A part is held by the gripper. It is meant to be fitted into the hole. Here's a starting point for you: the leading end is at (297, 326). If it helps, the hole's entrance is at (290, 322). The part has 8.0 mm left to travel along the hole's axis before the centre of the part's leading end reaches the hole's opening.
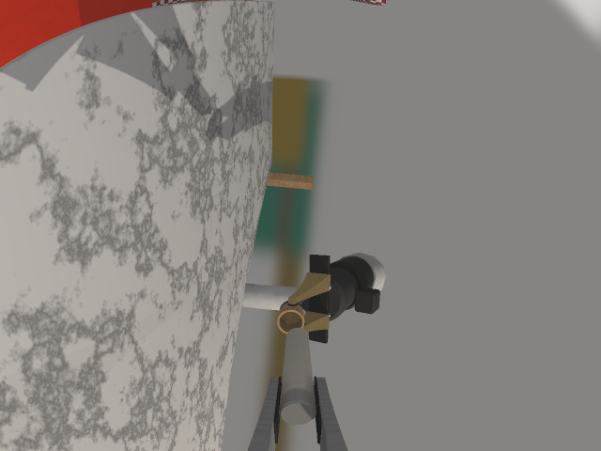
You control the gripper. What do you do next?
Move the part 6.2 mm left. Then push it straight in.
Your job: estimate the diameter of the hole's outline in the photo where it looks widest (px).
23
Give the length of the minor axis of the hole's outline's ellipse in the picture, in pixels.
21
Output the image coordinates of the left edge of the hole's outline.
(279, 321)
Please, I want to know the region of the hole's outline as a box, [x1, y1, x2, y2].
[279, 311, 302, 332]
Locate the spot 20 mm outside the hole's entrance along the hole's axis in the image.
(290, 331)
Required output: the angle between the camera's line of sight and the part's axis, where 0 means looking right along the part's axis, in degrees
24.0
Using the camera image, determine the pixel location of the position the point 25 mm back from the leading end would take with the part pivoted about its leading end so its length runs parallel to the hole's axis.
(297, 339)
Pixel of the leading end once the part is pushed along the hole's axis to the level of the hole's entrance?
(297, 323)
